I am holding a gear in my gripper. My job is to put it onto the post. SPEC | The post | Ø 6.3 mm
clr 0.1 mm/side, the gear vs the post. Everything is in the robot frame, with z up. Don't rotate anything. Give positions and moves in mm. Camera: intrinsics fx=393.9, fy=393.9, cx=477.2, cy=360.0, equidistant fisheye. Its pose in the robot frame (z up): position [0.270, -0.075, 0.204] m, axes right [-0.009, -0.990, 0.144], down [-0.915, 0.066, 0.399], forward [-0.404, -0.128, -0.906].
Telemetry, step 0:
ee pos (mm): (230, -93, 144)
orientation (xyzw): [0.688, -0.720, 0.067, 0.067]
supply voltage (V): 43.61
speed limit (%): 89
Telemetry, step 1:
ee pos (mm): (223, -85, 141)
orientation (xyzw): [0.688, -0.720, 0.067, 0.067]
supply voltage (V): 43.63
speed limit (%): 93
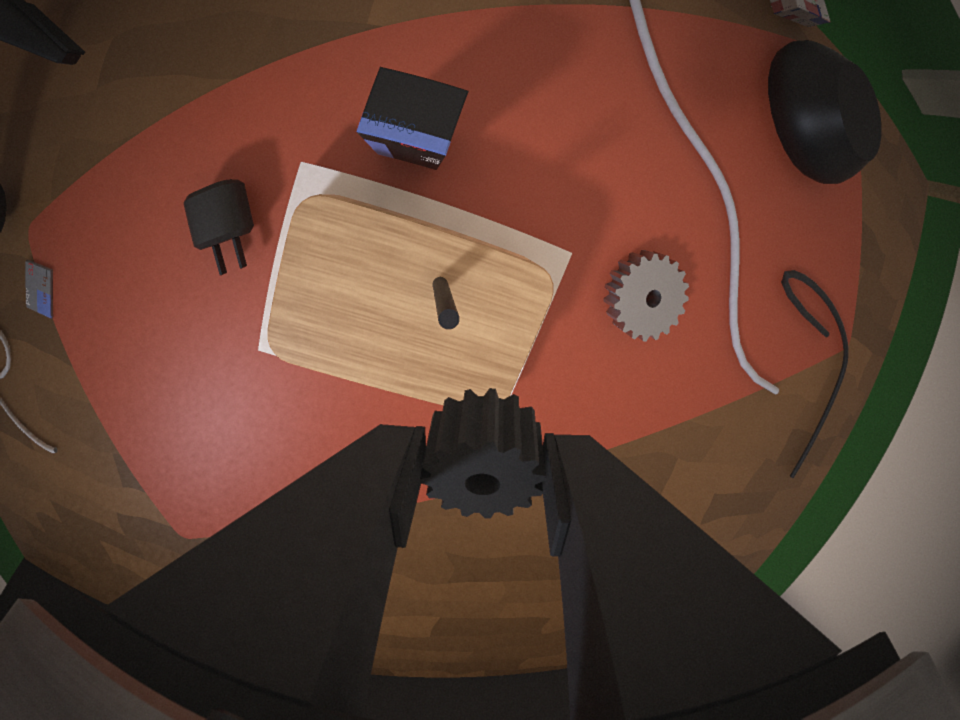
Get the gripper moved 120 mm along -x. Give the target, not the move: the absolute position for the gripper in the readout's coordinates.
(103, -85, 141)
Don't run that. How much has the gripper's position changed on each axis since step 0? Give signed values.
(-7, 8, -3)
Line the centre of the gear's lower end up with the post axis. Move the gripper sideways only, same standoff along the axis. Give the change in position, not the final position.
(12, 4, 0)
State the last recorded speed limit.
93%
